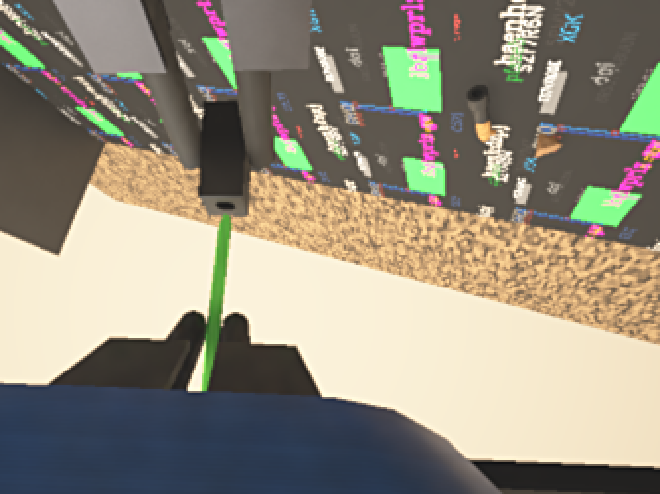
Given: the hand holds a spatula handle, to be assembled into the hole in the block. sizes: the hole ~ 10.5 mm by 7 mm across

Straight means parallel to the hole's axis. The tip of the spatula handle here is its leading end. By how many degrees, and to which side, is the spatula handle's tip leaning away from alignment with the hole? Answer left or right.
3 degrees, right
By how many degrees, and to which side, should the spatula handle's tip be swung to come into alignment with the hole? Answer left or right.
3 degrees, left
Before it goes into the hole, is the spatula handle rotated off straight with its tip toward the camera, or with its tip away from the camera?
It's rotated with its tip away from the camera.
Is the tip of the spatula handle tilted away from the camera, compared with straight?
Yes
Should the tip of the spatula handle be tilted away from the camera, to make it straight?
No
